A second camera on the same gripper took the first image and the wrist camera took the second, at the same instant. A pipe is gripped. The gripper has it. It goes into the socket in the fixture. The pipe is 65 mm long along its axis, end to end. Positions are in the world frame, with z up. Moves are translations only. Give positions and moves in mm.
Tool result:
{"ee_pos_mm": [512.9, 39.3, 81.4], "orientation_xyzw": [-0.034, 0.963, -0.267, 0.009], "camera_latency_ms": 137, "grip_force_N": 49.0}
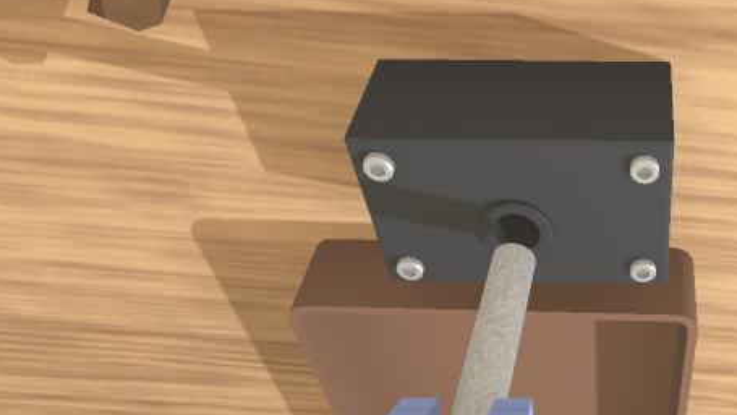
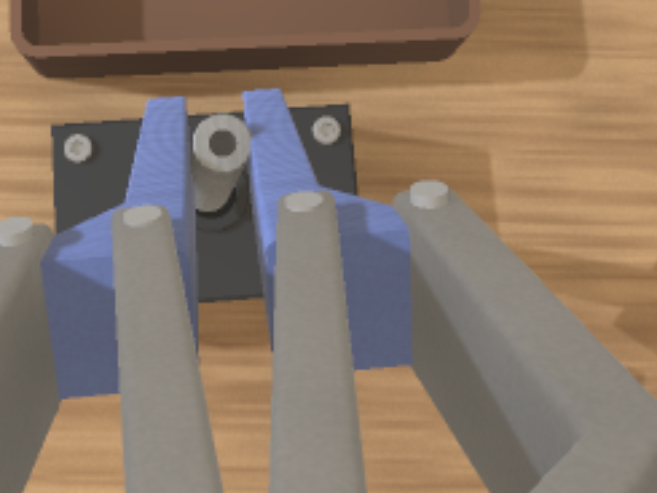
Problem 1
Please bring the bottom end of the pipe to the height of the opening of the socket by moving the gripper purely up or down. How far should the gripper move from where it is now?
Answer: [0.0, 0.0, -7.5]
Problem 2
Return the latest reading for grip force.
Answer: 49.0 N
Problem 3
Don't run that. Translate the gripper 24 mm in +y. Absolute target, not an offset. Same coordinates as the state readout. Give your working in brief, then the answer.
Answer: Now at [512.9, 39.3, 81.4]
Move by [0.0, 24.0, 0.0]
x: 512.9 + 0.0 = 512.9
y: 39.3 + 24.0 = 63.3
z: 81.4 + 0.0 = 81.4
Answer: [512.9, 63.3, 81.4]
